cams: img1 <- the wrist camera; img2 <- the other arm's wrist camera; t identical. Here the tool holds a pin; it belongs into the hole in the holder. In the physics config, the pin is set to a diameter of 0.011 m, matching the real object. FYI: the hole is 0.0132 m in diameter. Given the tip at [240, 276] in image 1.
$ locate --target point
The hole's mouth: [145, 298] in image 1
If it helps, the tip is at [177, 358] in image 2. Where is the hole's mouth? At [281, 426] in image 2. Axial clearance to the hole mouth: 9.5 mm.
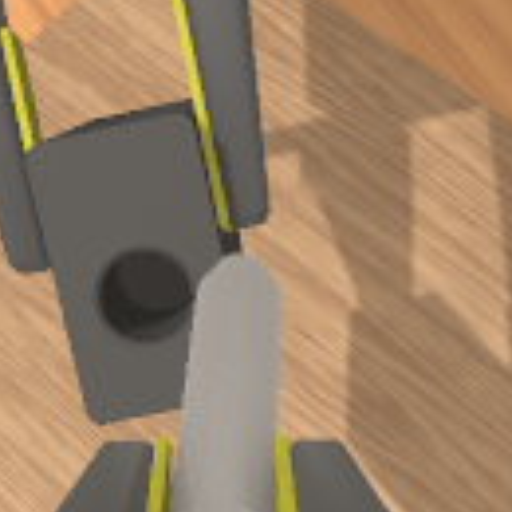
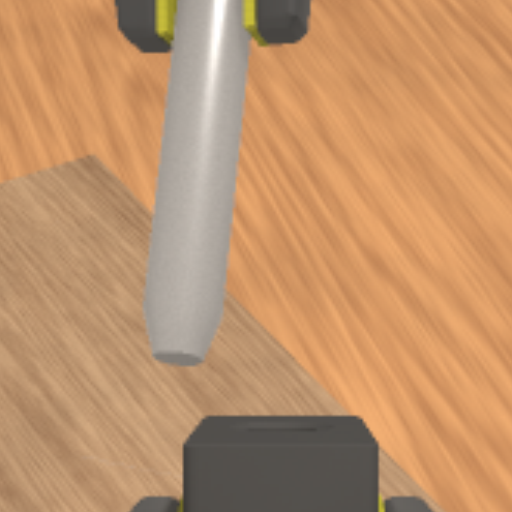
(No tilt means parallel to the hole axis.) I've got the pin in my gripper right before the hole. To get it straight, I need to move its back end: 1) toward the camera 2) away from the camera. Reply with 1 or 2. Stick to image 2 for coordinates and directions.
1

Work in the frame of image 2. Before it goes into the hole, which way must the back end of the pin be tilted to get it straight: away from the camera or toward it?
The back end must be tilted 18° toward the camera.

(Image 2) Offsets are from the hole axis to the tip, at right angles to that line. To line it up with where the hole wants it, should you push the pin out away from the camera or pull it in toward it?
Push out

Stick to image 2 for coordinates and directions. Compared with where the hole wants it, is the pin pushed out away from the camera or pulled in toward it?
Pulled in

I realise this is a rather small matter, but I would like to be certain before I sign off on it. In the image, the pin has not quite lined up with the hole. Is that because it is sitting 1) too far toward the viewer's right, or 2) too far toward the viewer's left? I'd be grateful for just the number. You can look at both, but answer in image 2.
2

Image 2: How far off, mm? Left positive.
14.3 mm

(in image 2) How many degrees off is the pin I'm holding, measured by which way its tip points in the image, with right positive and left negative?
-6°

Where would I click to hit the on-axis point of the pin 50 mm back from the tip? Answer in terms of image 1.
[223, 490]

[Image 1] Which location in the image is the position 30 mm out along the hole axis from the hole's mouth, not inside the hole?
[126, 337]

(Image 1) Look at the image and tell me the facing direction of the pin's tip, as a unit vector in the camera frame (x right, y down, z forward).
[0.04, -0.52, 0.85]

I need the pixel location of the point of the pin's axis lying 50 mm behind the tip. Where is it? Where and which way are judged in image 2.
[213, 24]

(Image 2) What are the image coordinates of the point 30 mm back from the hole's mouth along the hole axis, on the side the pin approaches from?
[281, 206]

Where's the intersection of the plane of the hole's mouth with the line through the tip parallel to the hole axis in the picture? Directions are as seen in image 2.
[178, 427]

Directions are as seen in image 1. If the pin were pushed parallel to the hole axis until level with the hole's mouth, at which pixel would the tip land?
[241, 266]
